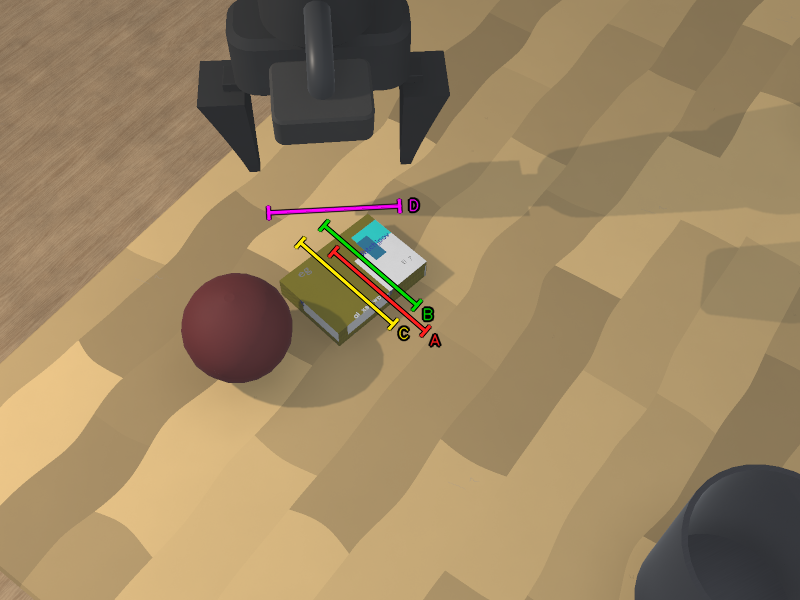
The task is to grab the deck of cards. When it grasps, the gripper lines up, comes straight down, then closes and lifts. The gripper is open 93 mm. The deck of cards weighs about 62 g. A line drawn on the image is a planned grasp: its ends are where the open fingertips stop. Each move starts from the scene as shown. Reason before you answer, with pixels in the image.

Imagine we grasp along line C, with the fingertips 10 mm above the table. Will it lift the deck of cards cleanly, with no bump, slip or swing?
Open fingertips: [300, 242] and [393, 324]
Way in: clear.
The fingers overlap it by 6 mm from their tips.
Width at the pads: 57 mm
Once gripped, the pads press on it head-on.
Weight: about 62 g
Center of mass: [354, 277], 8 mm horizontally from the middle of where it's gripped
The pads can hold that.
Answer: Yes.

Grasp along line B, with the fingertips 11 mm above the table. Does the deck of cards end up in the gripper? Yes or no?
Open fingertips: [324, 225] and [416, 305]
Way in: clear.
The fingers overlap it by 6 mm from their tips.
Width at the pads: 57 mm
Once gripped, the pads press on it head-on.
Weight: about 62 g
Center of mass: [354, 277], 14 mm horizontally from the middle of where it's gripped
The pads can hold that.
Answer: Yes
